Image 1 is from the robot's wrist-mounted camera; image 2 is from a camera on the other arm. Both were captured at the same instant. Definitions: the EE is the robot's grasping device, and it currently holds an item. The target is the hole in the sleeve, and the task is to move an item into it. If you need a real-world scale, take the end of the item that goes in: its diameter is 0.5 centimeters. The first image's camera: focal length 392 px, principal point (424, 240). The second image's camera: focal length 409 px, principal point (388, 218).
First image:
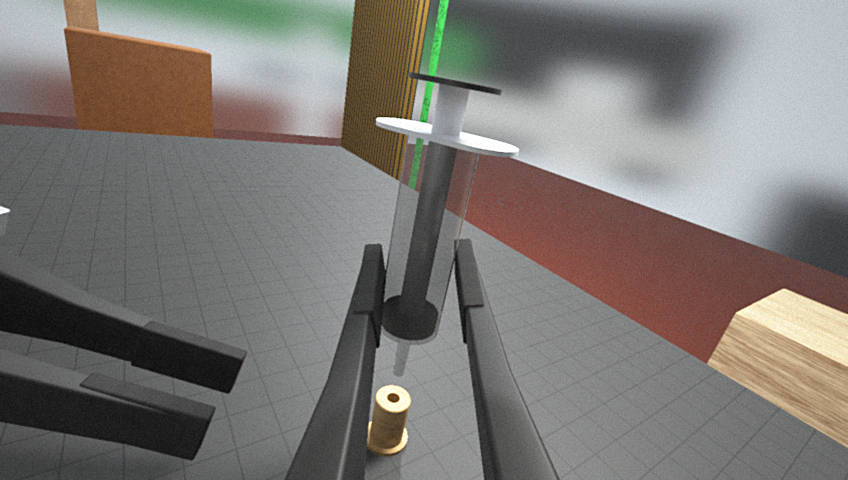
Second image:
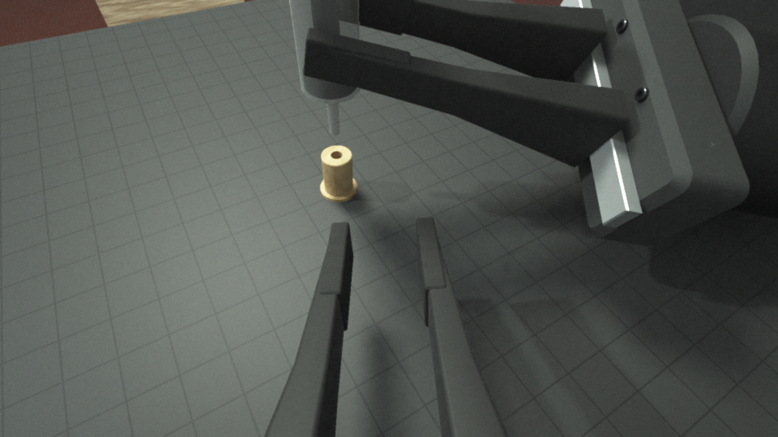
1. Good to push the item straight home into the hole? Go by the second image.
Yes. It's lined up and straight, so guide it straight in.
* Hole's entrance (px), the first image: (393, 397)
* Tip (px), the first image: (398, 373)
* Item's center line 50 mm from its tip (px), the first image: (420, 259)
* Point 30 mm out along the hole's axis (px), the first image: (405, 337)
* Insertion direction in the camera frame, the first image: [-0.18, 0.91, 0.37]
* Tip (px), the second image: (334, 132)
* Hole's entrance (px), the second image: (336, 154)
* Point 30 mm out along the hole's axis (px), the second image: (332, 98)
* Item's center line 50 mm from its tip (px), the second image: (325, 14)
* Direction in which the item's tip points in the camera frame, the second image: [-0.04, 0.64, 0.77]
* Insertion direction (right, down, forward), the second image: [-0.04, 0.64, 0.77]
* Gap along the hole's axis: 12.6 mm
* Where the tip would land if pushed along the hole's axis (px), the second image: (336, 154)
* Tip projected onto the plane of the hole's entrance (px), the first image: (393, 397)
